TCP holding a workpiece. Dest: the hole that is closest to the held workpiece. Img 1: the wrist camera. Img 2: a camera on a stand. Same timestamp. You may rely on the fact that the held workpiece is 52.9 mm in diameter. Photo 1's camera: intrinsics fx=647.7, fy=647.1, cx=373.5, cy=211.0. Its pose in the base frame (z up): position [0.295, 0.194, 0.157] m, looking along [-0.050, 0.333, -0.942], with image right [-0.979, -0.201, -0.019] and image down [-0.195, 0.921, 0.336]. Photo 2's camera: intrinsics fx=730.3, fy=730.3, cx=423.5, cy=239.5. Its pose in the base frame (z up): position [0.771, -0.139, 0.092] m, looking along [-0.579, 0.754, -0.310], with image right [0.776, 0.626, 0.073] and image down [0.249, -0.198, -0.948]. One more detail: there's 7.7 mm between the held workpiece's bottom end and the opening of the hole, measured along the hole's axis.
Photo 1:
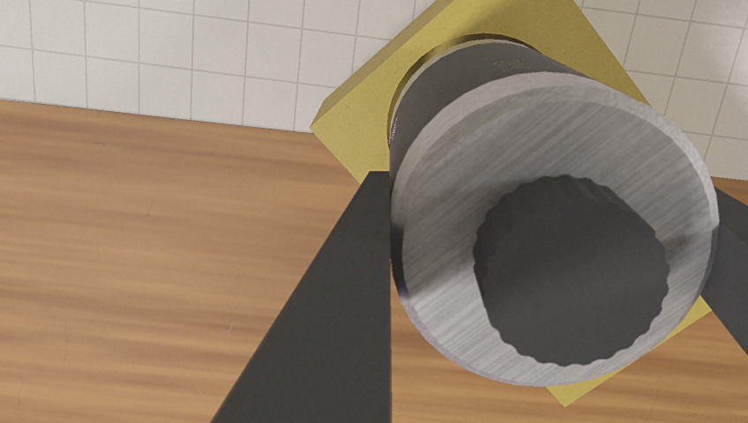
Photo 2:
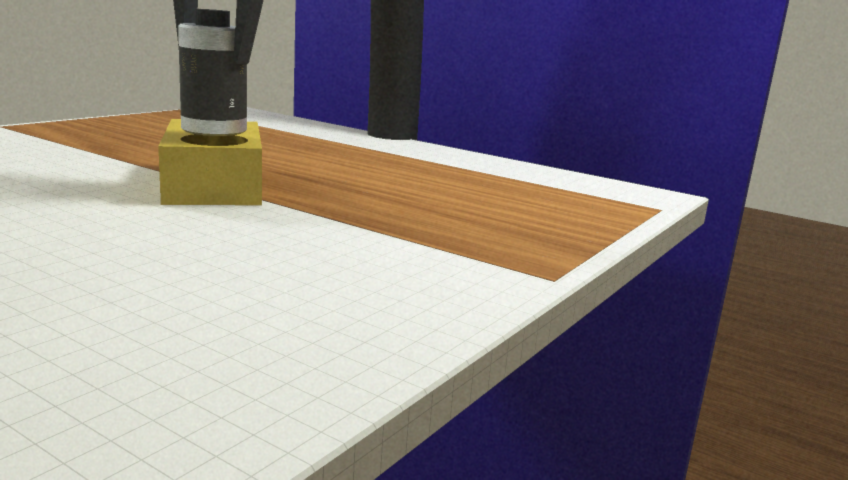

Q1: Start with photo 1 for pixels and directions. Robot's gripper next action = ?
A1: It's lined up and straight, so slide it straight in.
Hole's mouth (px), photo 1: [479, 129]
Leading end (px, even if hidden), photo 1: [483, 135]
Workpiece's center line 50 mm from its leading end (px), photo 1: [516, 188]
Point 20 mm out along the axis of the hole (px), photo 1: [489, 145]
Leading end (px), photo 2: [214, 130]
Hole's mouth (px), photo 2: [214, 139]
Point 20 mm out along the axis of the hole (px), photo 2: [214, 115]
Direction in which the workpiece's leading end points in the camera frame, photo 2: [-0.08, 0.95, 0.31]
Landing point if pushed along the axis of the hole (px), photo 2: [214, 139]
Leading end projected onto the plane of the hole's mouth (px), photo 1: [479, 129]
